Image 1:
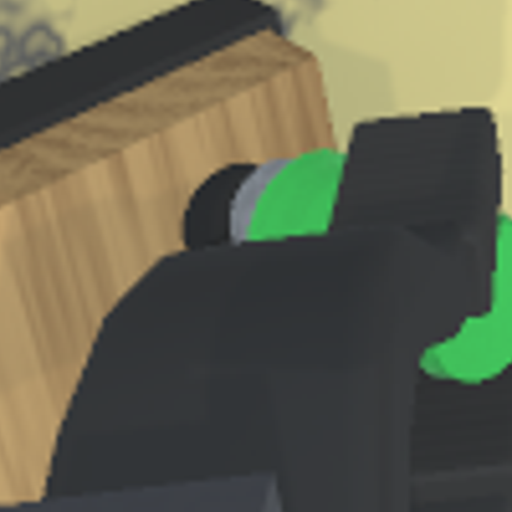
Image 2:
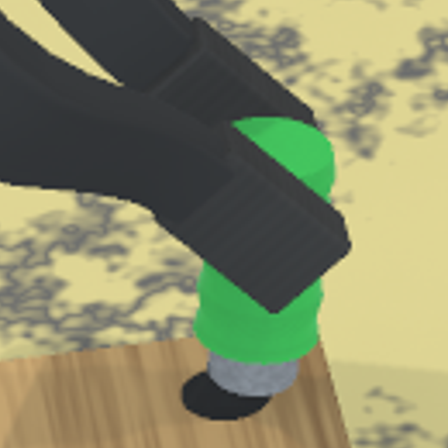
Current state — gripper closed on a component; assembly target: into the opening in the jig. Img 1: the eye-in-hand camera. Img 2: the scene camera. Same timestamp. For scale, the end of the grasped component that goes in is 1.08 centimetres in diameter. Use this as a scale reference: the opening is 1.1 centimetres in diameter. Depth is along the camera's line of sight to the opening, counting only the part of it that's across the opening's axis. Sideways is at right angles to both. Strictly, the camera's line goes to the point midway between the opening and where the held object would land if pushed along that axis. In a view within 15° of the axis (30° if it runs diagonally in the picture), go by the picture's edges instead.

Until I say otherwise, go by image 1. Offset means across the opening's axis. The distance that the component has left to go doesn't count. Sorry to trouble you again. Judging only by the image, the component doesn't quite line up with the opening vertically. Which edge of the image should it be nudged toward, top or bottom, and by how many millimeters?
Bottom, 2.7 mm
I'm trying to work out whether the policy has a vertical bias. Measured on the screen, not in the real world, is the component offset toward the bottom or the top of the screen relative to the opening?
Top
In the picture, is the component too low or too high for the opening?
It's too high in the picture.
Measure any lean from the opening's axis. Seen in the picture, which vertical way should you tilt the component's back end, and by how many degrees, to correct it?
Down, 7°
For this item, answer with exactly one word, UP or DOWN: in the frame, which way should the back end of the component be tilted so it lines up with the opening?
DOWN
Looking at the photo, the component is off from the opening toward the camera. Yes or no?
No
